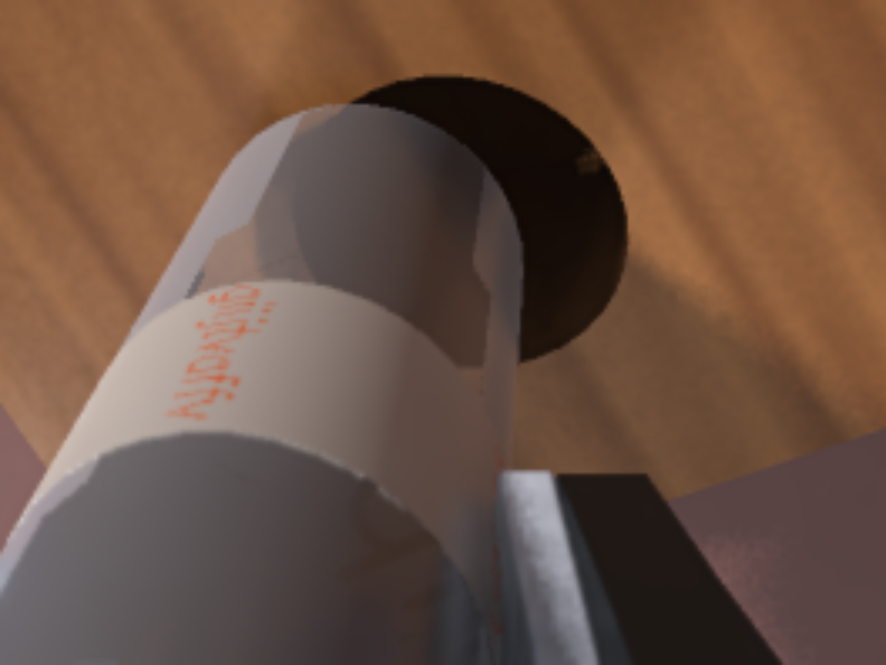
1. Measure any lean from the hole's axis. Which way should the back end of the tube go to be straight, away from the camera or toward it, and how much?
Away from the camera, 11 degrees.

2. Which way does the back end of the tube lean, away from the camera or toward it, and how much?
Toward the camera, 11 degrees.

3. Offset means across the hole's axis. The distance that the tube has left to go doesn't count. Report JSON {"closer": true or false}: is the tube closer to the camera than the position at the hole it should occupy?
{"closer": false}

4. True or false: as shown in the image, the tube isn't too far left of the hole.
False

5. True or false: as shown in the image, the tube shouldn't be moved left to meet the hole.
True

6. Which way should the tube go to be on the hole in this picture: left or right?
right
